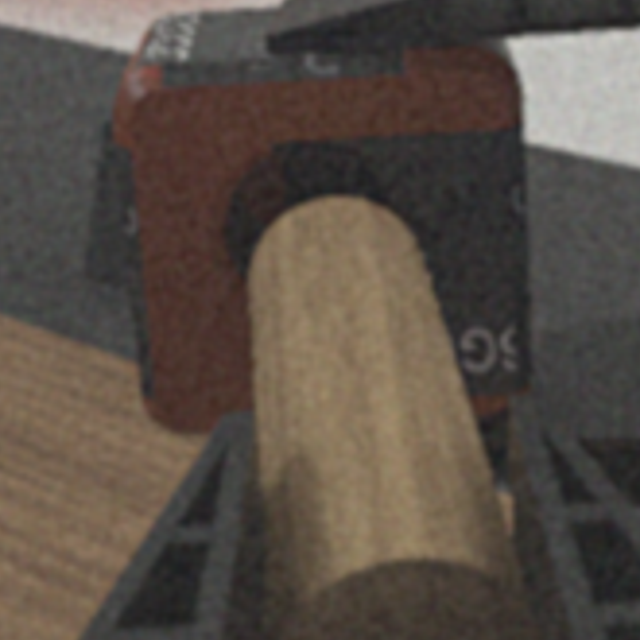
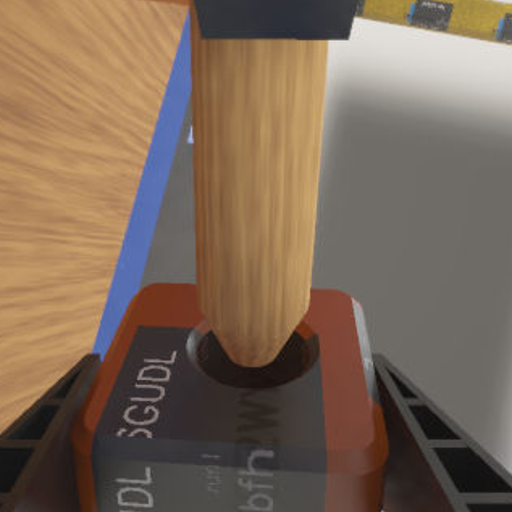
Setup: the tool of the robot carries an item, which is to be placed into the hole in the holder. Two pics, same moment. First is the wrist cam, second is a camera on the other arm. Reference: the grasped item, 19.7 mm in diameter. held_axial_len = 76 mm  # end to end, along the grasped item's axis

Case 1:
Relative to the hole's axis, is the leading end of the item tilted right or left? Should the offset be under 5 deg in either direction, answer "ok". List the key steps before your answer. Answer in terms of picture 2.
Leading end at (251, 348)
50 mm back along its center line: (258, 86)
If it were straight, that would be at (252, 79)
The difference has a component of 6.0 px right
At about 6.64 px/mm, that's 6.0 / 6.64 = 0.9 mm
Its tail end leans asin(0.9 / 50) = 1° that way, so its leading end points left
Final answer: ok

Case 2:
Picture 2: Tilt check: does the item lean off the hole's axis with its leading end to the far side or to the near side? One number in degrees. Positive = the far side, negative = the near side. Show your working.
Leading end at (251, 348)
50 mm back along its center line: (258, 86)
If it were straight, that would be at (252, 79)
The difference has a component of 5.5 px to the near side
At about 1.36 px/mm, that's 5.5 / 1.36 = 4.0 mm
Its tail end leans asin(4.0 / 50) = 5° that way, so its leading end points to the far side
Final answer: 5

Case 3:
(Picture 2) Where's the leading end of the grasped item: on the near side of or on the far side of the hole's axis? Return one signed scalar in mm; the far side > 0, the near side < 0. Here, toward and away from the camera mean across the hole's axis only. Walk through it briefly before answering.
Picture 2: leading end at (251, 348), hole at (253, 343)
Picture 1: leading end at (329, 237), hole at (310, 235)
Let g be the gap along the axis, d the offset away from picture 2's camera, and s the offset to the right in picture 2
s ≈ -0.2 mm
In picture 2 it looks -0.9 mm out along the axis: 0.81 g + 0.59 d = -0.9
In picture 1 it looks 2.3 mm across the axis (right is positive): -0.99 d - 0.16 s = 2.3
Solving: g = 0.6 mm, d = -2.3 mm
Final answer: -2.3

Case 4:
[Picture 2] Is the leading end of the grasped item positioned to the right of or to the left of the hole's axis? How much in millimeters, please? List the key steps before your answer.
Leading end at (251, 348), hole at (253, 343)
Gap along the axis ≈ 0.5 mm
Pushed straight in, it lands at (251, 351)
Its miss has a component of 1.2 px left
Scale that way ≈ 5.37 px/mm
Offset = 1.2 / 5.37 = 0.2 mm
Final answer: Left, 0.2 mm
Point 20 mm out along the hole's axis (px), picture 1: (307, 315)
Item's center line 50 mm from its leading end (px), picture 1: (371, 469)
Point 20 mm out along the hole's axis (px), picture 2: (253, 249)
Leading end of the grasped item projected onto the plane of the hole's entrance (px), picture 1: (329, 235)
